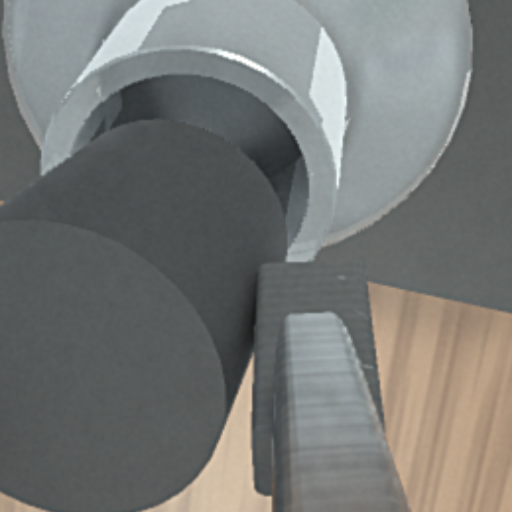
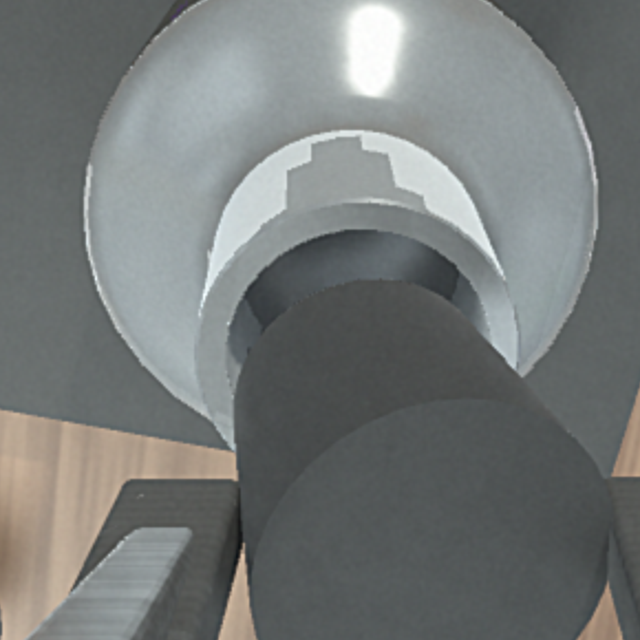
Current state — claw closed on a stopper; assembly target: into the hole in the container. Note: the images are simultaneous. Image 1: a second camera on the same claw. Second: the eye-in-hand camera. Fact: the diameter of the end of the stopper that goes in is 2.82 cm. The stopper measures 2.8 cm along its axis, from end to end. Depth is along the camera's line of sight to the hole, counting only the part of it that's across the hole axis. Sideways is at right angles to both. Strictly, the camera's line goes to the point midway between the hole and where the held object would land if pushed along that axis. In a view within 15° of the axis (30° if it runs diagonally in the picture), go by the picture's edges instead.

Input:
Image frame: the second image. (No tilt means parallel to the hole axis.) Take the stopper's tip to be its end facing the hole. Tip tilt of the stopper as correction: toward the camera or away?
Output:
As correction, the tip should be tilted 3° away from the camera.
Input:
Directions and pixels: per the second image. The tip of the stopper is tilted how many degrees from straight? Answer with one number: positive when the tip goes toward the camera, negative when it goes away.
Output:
+3°
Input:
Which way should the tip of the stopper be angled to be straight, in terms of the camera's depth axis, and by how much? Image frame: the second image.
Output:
Away from the camera, 3°
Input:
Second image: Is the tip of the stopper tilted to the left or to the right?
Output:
The tip is tilted to the left.
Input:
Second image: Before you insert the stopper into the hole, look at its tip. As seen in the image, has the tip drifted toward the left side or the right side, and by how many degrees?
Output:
The left side, 9 degrees
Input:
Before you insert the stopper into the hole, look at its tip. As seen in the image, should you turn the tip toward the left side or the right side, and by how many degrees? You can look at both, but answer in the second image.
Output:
The right side, 9 degrees
